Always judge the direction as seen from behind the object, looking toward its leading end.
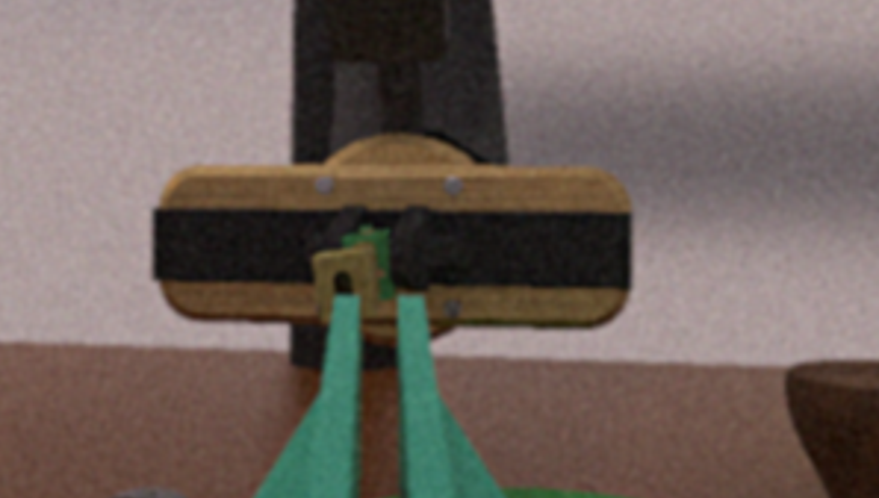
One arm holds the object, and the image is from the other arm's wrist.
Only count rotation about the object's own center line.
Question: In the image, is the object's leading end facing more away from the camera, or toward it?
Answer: toward

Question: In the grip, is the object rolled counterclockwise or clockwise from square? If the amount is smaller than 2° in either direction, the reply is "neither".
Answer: clockwise
